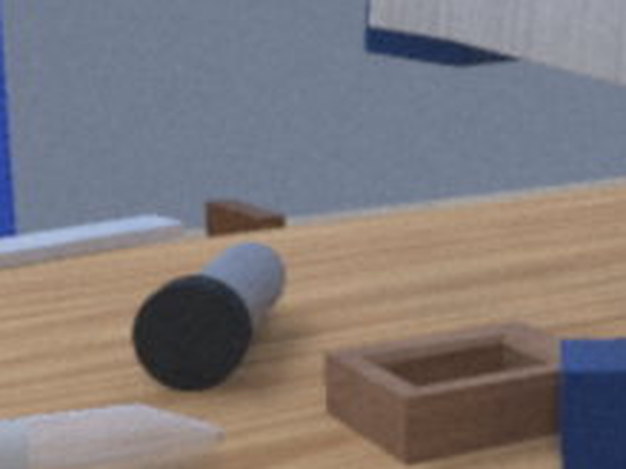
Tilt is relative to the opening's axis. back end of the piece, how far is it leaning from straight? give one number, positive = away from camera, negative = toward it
-3°
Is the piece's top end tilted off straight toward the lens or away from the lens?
Toward the lens, 3 degrees.
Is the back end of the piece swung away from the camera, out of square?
No
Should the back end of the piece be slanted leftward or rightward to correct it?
It should be slanted leftward.
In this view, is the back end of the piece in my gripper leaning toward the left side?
No
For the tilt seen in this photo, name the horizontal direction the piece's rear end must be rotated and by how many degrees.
Left, 5°
